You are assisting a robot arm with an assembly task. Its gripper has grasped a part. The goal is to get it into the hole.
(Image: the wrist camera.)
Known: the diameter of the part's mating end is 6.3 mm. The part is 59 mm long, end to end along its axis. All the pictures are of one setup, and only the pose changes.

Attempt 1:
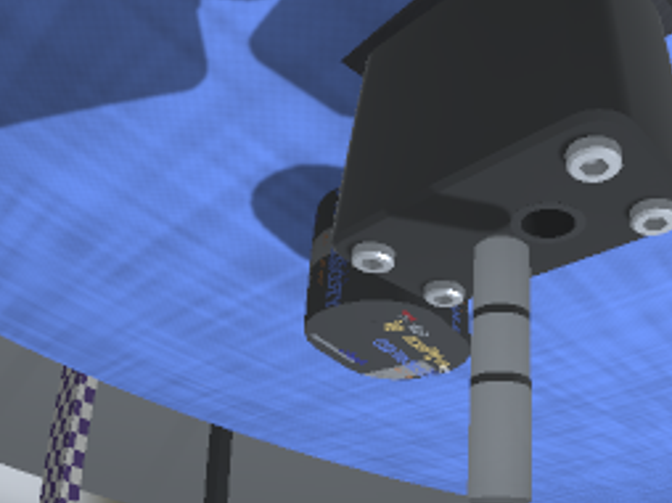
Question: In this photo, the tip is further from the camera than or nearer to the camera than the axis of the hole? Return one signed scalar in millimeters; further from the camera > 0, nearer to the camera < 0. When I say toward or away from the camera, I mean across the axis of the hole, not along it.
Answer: -0.6
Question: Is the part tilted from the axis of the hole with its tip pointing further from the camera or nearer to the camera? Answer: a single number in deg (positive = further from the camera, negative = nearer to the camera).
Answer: 0
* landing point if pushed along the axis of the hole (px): [502, 221]

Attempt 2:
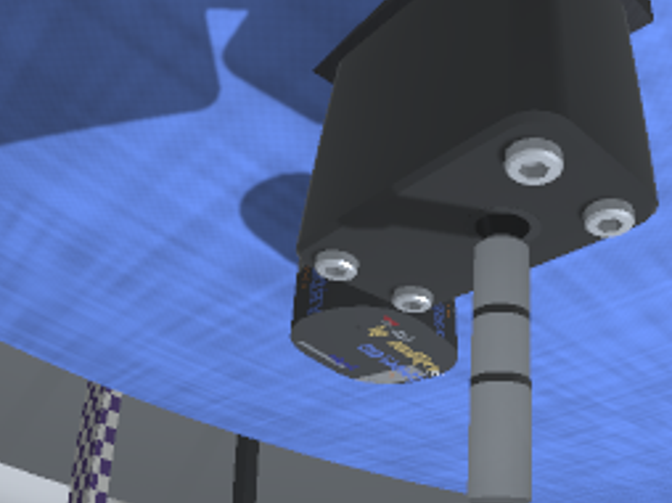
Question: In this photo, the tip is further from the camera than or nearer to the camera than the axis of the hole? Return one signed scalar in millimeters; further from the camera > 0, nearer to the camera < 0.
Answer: 0.0
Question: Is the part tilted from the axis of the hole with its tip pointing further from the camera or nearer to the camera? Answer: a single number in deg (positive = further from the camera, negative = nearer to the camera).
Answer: 0
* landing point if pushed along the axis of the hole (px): [502, 227]

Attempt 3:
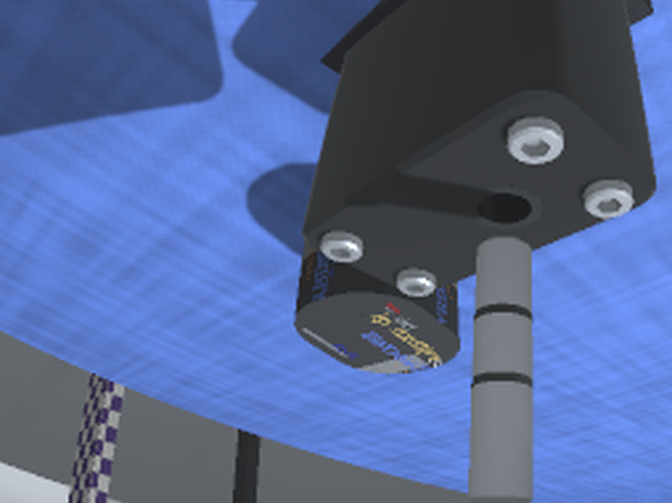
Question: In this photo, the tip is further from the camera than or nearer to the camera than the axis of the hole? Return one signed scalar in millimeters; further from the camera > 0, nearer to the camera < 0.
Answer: -0.1
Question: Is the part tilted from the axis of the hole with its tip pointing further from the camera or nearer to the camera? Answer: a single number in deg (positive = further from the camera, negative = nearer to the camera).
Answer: 0
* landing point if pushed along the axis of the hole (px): [505, 208]

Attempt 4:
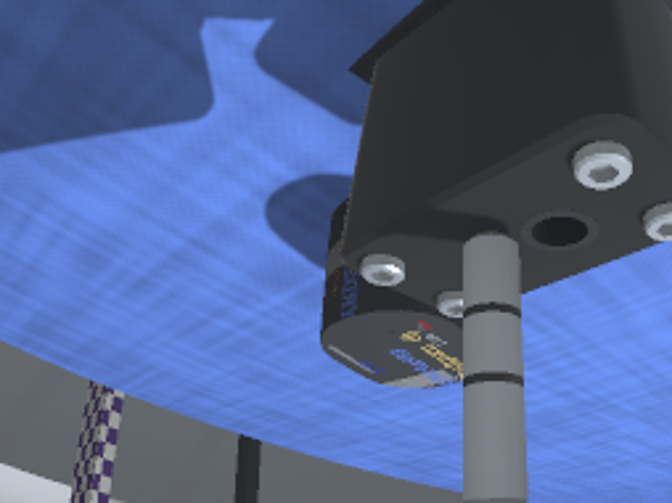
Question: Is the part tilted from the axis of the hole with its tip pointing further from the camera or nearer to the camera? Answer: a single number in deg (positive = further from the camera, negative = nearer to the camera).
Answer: -1
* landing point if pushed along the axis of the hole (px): [491, 232]

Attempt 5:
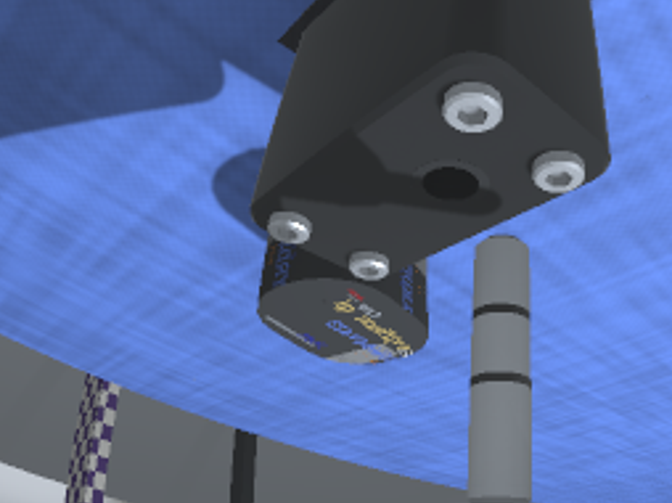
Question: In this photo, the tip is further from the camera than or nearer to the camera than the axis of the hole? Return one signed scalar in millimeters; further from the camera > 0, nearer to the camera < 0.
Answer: +4.1
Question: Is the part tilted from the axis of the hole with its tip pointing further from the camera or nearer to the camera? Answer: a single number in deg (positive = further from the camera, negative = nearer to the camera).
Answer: 0
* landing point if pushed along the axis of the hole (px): [502, 205]

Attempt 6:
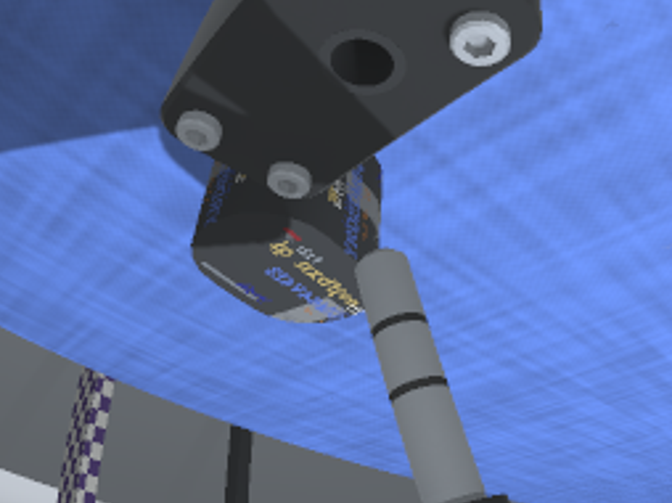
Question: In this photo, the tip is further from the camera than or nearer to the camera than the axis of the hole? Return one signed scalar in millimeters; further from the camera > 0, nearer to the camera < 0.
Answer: +19.2
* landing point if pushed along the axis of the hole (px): [390, 180]

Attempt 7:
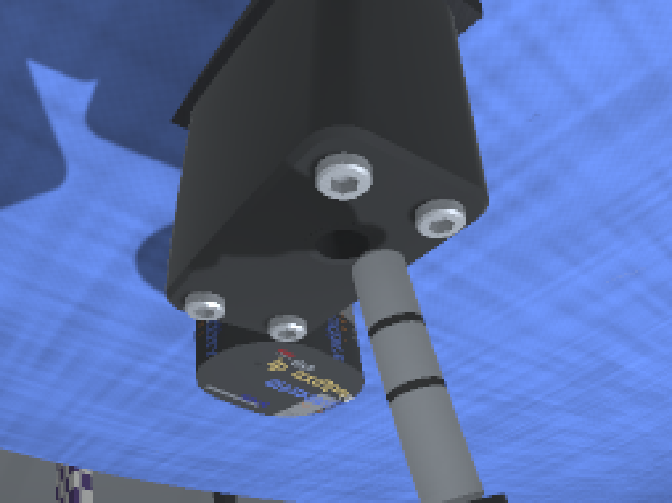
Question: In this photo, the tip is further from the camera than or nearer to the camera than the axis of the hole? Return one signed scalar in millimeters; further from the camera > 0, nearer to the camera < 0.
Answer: -1.1
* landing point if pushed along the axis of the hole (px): [374, 238]

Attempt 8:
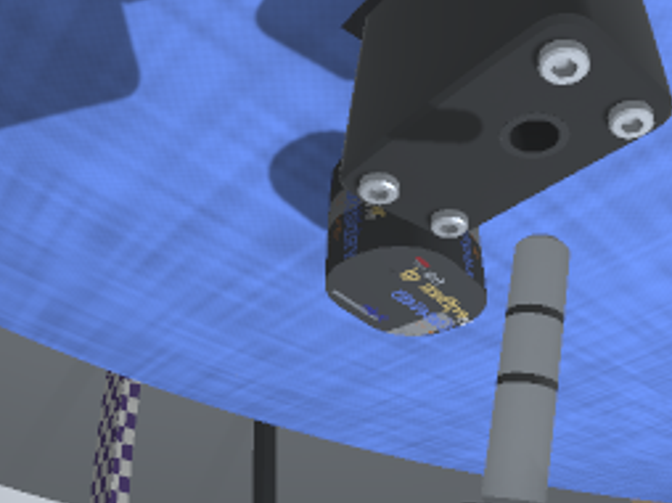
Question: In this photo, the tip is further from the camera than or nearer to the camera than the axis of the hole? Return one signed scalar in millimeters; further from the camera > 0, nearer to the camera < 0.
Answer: 0.0
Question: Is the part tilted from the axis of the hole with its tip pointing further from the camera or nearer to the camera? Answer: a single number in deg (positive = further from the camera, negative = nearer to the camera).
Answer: 0
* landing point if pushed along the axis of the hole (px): [534, 136]
